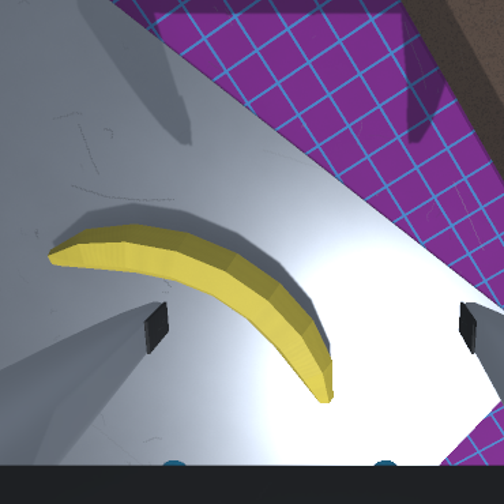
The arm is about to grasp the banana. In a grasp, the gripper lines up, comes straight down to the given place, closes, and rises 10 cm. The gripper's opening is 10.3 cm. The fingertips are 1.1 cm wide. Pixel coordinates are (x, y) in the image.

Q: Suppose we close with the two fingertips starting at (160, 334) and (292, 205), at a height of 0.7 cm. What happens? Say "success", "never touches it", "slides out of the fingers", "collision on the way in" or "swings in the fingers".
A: success
